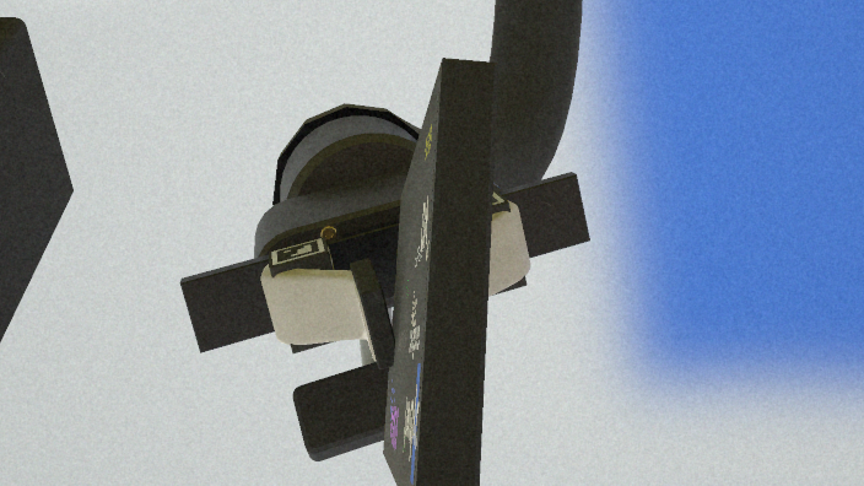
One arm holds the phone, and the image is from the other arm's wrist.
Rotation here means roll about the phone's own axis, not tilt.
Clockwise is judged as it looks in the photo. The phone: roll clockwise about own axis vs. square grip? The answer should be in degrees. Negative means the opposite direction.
19
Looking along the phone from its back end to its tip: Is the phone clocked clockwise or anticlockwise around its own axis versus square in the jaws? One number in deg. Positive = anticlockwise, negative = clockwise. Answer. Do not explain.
19
